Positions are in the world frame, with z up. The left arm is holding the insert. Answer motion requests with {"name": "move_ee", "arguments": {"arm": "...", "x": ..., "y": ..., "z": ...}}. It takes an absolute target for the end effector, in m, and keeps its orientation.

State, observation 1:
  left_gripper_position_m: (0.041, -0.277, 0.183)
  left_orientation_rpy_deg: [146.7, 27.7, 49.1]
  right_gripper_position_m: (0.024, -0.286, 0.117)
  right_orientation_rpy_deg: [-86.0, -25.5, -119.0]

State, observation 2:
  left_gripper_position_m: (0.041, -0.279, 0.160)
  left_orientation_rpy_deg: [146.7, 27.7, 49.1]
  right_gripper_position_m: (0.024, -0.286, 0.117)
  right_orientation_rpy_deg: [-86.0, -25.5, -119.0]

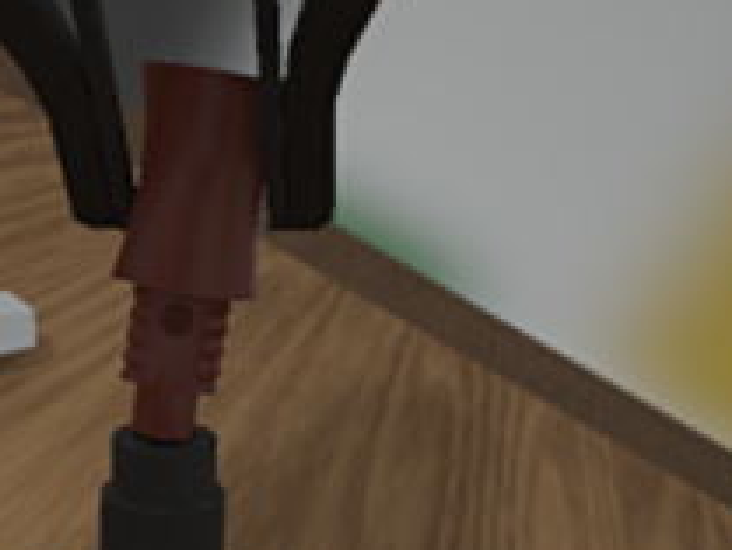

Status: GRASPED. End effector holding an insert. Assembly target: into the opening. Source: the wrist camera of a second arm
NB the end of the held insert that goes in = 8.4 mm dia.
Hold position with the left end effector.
{"name": "move_ee", "arguments": {"arm": "left", "x": 0.041, "y": -0.279, "z": 0.160}}

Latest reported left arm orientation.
[146.7, 27.7, 49.1]
